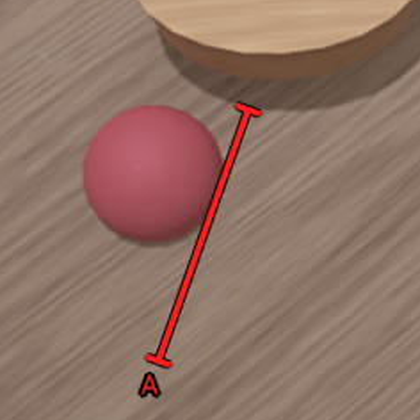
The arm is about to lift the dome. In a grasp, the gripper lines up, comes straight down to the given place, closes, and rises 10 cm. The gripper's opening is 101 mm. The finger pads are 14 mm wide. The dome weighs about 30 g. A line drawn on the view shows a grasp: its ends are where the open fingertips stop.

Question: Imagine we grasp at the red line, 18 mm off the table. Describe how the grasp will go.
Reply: The fingers miss it, and close on air.
